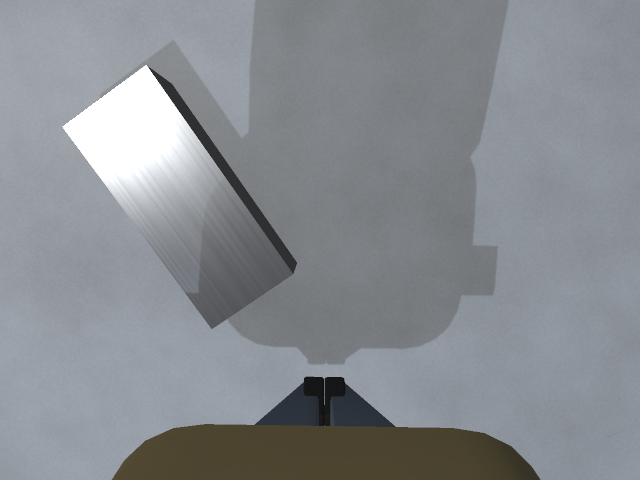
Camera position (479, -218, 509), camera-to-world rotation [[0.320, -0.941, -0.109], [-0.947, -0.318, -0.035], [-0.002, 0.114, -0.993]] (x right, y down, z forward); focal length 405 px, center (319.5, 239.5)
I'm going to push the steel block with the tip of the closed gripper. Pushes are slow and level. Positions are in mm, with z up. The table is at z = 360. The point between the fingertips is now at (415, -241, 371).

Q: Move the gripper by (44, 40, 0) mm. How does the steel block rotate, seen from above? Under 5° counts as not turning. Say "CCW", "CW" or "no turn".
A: CCW

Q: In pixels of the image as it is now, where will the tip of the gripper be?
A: (255, 235)

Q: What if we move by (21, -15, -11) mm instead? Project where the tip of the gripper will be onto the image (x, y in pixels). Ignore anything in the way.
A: (377, 335)

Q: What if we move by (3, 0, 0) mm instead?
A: (327, 377)

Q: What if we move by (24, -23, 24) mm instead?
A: (426, 373)

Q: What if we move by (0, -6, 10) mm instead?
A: (342, 407)

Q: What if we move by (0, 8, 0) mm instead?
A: (302, 379)
